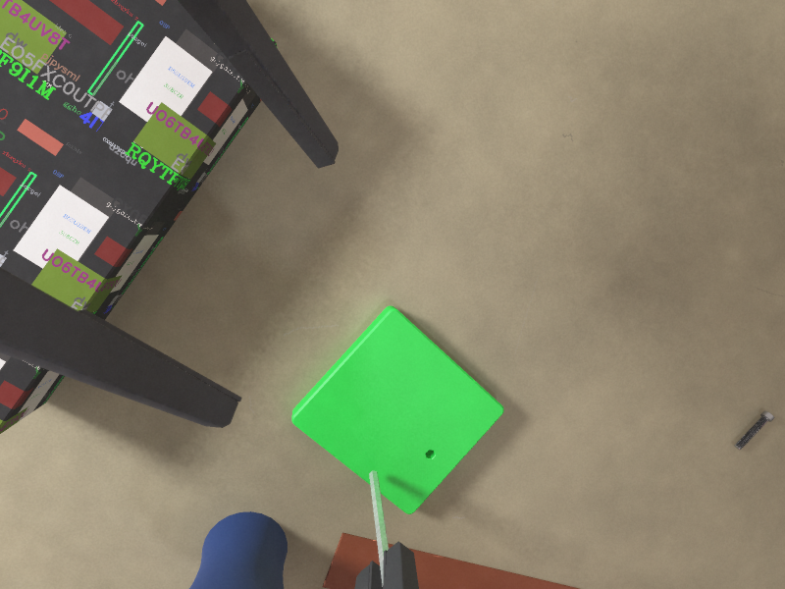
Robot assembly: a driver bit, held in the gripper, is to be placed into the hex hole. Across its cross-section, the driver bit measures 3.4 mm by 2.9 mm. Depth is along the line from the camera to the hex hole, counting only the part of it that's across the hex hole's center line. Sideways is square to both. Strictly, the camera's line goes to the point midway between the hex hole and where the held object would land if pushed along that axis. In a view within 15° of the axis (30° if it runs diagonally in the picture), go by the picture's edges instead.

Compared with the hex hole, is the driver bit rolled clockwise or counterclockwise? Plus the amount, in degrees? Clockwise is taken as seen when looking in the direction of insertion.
Unclear from this view: somewhere between 9 degrees clockwise and 20 degrees counterclockwise. I'd look again from closer, or from another side.
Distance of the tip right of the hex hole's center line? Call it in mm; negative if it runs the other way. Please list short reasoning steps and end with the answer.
Tip at (373, 474), hex hole at (430, 454)
Gap along the axis ≈ 3.7 mm
Pushed straight in, it lands at (372, 469)
Its miss has a component of 59.6 px left
Scale that way ≈ 2.64 px/mm
Offset = 59.6 / 2.64 = 22.6 mm
Answer: -22.6
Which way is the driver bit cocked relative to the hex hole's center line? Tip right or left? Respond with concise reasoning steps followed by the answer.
Tip at (373, 474)
30 mm back along its center line: (380, 525)
If it were straight, that would be at (386, 521)
The difference has a component of 7.7 px left
At about 3.26 px/mm, that's 7.7 / 3.26 = 2.4 mm
Its tail end leans asin(2.4 / 30) = 5° that way, so its tip points right
Answer: Right
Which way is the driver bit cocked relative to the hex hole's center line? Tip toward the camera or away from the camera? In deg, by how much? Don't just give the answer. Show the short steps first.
If it were straight, the driver bit would be seen about 29° from end-on
It's seen about 31° from end-on
Its tail end leans 31 - 29 = 2° away from the camera, so its tip points toward the camera
Answer: Toward, 2 degrees
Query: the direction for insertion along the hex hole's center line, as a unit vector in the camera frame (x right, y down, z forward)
[-0.18, -0.13, 0.98]
